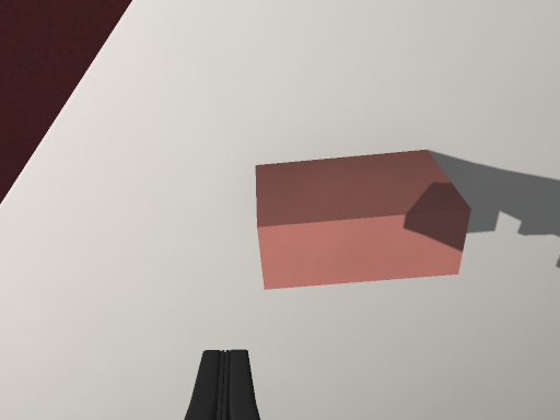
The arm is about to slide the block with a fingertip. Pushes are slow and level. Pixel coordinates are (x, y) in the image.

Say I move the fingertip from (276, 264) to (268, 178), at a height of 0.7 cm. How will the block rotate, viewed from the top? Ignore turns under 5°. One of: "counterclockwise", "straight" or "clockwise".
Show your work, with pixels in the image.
In the image, it goes mostly up.
The center of mass is at (349, 215). Projected to the push's height, it's at (341, 191).
The push's line passes left of the center of mass.
Pushing up, left of the center of mass, turns it clockwise.
Answer: clockwise
